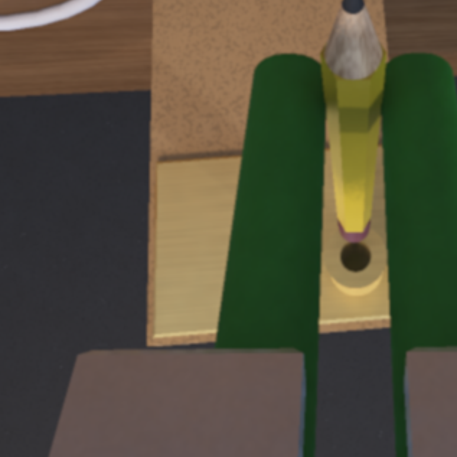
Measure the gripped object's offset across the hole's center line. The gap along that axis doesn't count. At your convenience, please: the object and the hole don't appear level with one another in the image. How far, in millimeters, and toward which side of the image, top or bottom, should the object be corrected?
Toward the bottom, 5.9 mm
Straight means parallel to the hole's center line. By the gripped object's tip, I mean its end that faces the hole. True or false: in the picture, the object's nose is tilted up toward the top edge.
False
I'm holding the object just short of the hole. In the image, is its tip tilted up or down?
Down
